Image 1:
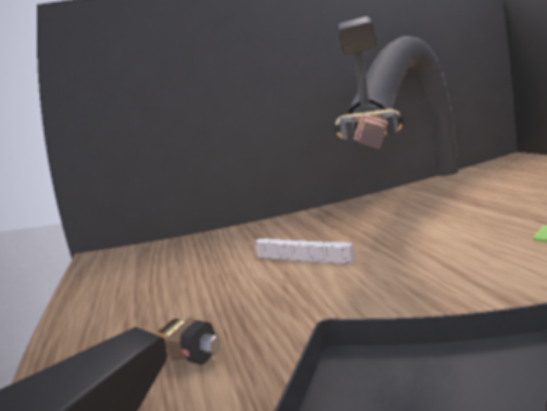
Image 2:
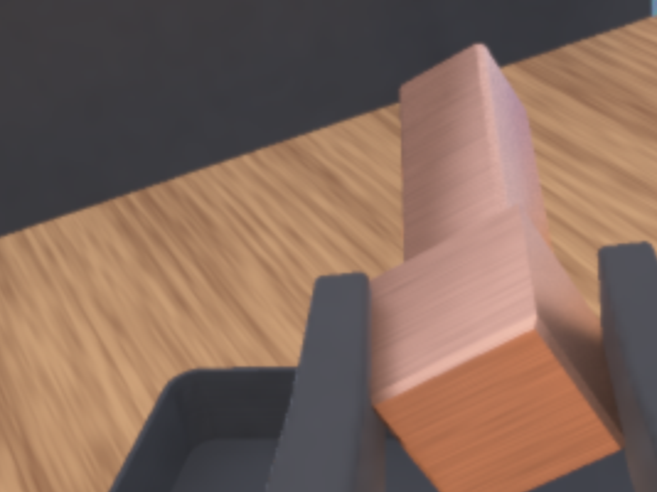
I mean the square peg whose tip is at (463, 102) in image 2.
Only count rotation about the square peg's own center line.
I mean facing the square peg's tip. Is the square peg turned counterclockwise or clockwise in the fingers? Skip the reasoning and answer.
clockwise
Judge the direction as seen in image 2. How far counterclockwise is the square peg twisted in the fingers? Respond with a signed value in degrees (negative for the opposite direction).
25
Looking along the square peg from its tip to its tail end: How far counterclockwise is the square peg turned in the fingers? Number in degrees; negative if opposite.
-25
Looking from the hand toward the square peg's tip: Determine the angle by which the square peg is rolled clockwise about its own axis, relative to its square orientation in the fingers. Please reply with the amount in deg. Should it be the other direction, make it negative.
-25
